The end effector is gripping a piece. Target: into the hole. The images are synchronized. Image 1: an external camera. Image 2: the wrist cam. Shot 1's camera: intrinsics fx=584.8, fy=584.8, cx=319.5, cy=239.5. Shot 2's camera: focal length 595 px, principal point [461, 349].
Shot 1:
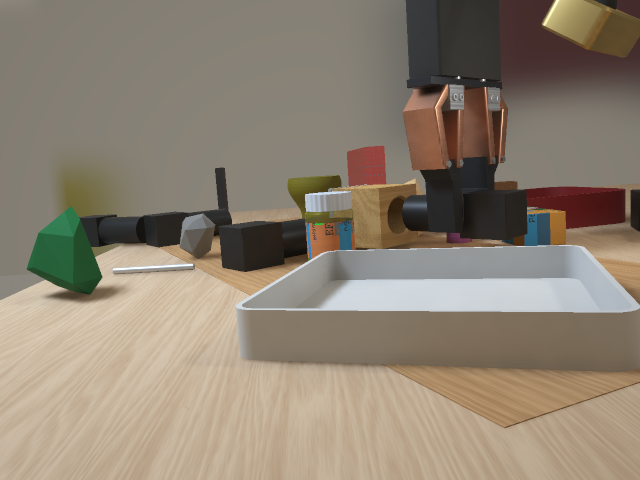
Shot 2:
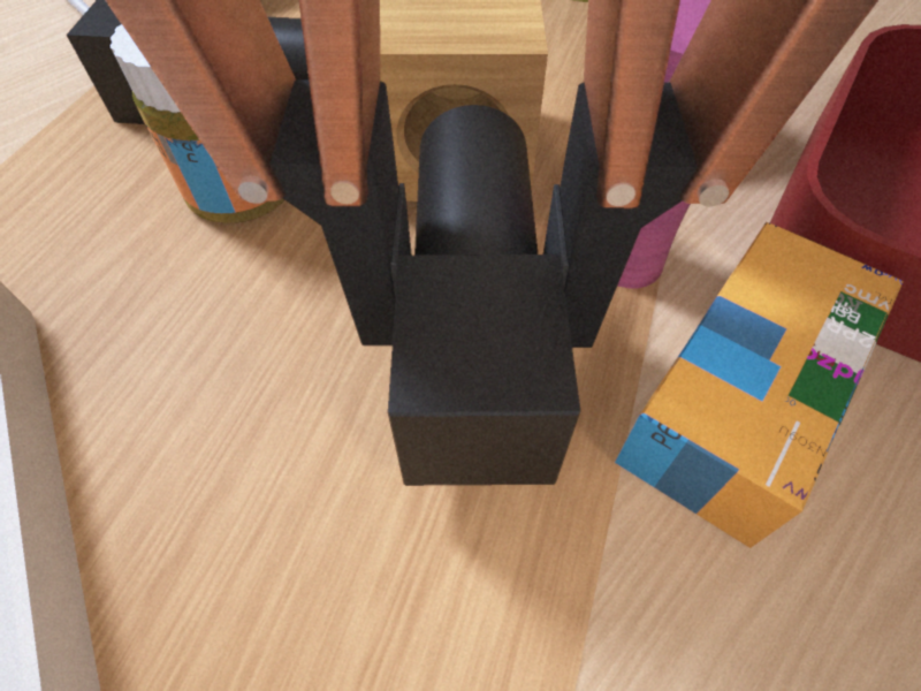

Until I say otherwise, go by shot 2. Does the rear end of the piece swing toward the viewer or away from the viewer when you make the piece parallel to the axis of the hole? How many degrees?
0.0°
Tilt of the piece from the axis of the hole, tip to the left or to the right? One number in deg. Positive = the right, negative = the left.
-0.7
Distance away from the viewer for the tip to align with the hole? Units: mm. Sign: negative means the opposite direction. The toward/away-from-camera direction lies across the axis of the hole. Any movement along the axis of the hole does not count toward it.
2.3
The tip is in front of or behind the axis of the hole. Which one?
in front
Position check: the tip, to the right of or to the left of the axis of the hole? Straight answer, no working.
right
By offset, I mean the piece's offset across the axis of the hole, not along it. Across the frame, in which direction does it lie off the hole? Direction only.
right
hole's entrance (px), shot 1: [400, 216]
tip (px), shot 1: [412, 212]
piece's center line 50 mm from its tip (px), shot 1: [468, 213]
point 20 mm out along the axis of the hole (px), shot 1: [420, 216]
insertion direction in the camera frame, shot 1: [-0.70, -0.05, 0.71]
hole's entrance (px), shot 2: [455, 138]
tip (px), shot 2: [473, 152]
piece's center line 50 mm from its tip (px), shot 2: [477, 296]
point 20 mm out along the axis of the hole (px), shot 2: [454, 186]
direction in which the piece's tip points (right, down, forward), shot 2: [-0.01, -0.83, 0.56]
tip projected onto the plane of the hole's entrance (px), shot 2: [472, 131]
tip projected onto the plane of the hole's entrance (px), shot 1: [403, 212]
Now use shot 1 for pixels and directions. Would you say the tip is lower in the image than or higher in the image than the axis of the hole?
higher
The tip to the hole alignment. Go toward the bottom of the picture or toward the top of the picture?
down
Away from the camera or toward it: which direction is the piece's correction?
Toward the camera.
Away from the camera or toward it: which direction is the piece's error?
Away from the camera.
